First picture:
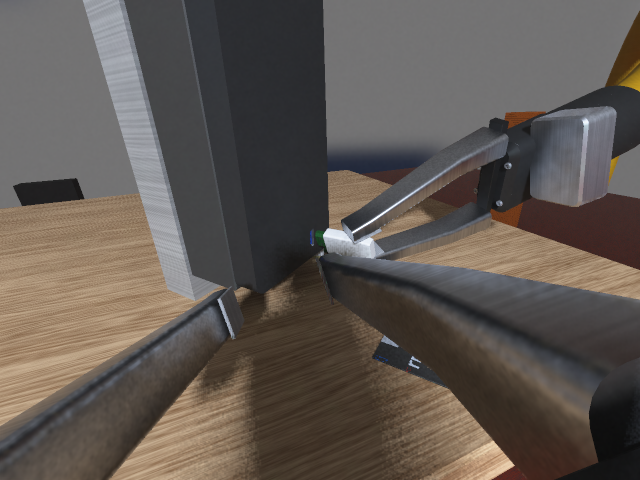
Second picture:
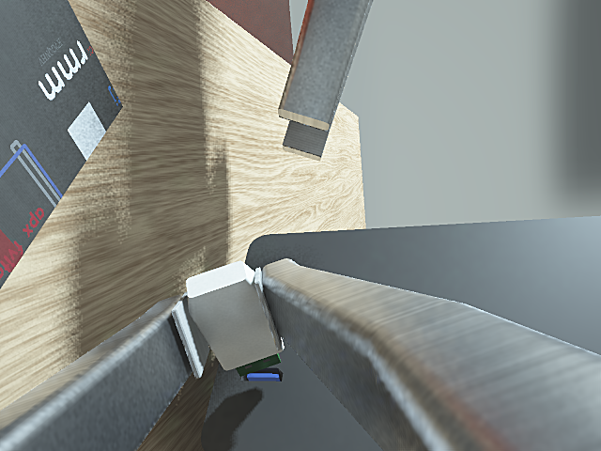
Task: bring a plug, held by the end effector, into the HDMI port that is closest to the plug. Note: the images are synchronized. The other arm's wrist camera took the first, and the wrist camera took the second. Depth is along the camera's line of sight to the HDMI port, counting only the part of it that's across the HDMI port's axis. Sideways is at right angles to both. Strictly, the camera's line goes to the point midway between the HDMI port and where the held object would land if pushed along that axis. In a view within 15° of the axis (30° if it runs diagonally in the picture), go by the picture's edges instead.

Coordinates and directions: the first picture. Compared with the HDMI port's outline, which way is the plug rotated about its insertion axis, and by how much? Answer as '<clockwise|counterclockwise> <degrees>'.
counterclockwise 21.7

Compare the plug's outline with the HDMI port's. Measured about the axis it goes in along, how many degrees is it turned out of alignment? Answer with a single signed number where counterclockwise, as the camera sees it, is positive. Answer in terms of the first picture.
+21.7 degrees

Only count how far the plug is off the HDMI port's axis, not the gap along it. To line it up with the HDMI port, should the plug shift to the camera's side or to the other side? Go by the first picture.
the other side

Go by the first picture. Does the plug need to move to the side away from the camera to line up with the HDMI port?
Yes

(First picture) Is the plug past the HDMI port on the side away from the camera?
No
